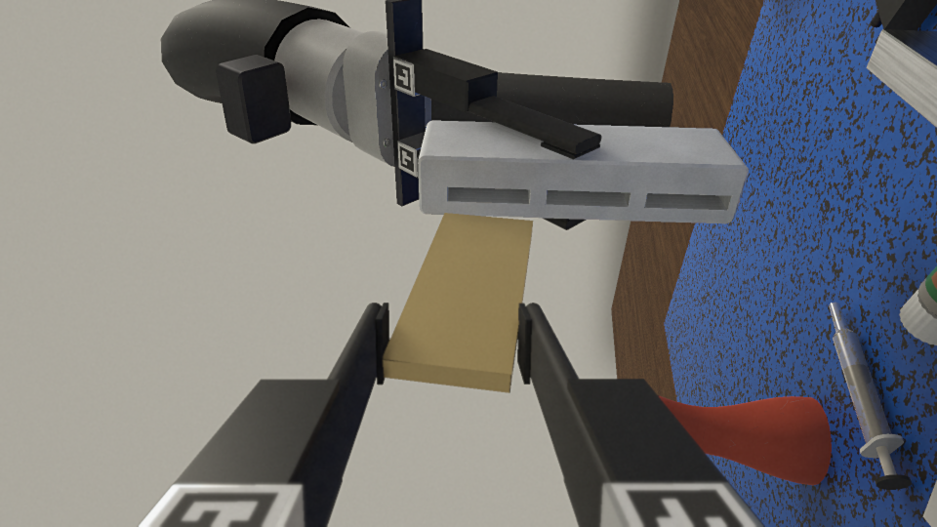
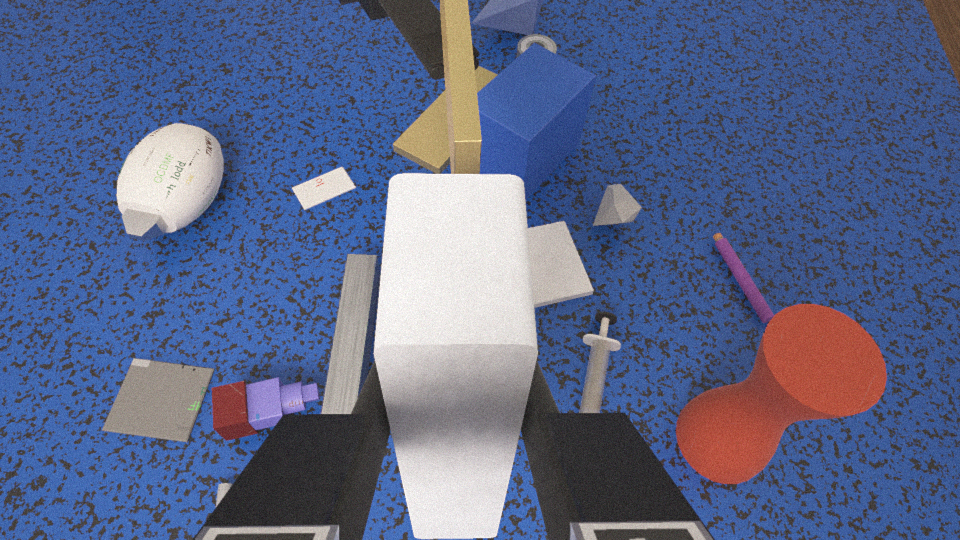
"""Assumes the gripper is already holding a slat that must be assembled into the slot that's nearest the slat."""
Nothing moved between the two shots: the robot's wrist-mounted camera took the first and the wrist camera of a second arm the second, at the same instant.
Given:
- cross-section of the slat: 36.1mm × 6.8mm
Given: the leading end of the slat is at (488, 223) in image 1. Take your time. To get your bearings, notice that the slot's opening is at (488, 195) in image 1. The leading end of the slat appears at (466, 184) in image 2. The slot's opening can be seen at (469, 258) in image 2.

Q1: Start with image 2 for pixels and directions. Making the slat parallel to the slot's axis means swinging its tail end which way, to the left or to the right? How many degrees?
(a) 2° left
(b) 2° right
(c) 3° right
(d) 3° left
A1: c
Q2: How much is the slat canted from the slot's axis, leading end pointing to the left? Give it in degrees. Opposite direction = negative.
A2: -3
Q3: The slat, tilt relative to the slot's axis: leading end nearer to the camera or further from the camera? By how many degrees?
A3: 7° further
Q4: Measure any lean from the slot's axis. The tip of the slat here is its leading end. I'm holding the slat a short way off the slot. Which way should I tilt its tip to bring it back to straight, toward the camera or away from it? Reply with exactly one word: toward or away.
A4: toward
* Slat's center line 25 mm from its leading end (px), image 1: (479, 254)
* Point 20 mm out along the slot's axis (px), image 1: (488, 218)
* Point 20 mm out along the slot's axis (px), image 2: (469, 199)
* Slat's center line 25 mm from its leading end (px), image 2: (461, 116)
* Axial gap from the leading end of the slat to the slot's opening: 25 mm
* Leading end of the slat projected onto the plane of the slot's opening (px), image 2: (467, 258)
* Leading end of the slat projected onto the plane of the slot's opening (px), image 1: (488, 194)
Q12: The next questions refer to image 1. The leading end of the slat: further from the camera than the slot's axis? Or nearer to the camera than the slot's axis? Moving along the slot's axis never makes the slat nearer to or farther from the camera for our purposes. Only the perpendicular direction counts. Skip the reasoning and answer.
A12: Nearer
